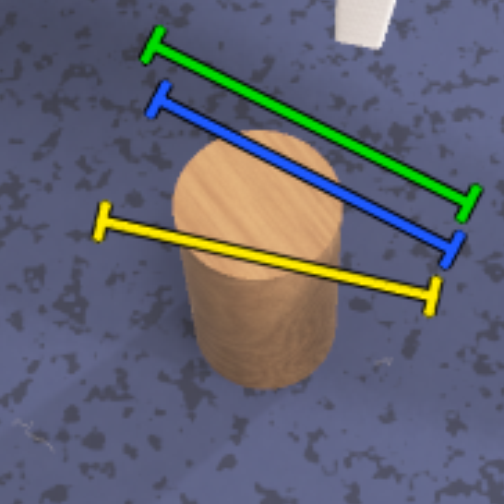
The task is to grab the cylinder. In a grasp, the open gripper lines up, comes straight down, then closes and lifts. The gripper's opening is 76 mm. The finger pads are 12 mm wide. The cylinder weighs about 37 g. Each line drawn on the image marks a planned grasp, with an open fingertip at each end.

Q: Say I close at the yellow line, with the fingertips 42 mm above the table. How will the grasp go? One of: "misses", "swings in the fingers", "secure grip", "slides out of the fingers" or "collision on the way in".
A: secure grip
